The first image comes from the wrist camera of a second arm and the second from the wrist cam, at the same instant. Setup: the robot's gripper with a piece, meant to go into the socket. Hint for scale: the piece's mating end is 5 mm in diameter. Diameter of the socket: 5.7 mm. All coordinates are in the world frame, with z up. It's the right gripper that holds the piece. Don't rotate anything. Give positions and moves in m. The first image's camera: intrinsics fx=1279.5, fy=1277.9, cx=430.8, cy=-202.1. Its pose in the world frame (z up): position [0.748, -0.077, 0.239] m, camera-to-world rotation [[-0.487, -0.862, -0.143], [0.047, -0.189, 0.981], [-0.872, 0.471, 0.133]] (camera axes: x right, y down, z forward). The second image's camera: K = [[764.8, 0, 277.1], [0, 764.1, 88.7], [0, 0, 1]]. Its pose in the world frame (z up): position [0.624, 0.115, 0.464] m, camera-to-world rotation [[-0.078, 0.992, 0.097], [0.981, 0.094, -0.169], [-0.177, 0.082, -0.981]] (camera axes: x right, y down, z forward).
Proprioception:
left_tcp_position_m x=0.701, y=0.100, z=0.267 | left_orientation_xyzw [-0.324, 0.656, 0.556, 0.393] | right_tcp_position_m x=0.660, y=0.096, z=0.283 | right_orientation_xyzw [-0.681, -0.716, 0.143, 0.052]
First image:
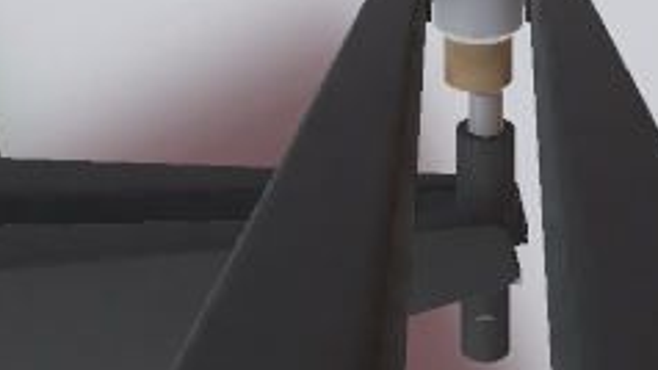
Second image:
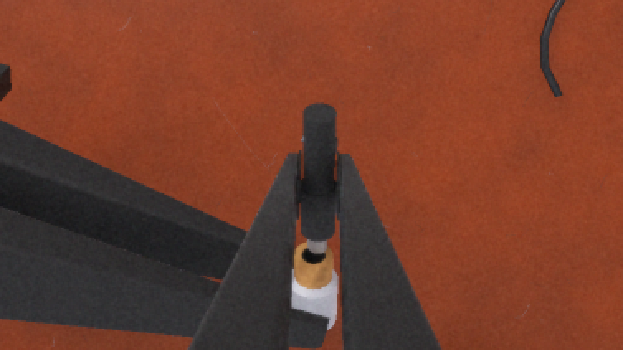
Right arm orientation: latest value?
[-0.681, -0.716, 0.143, 0.052]
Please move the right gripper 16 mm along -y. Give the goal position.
x=0.660, y=0.080, z=0.283
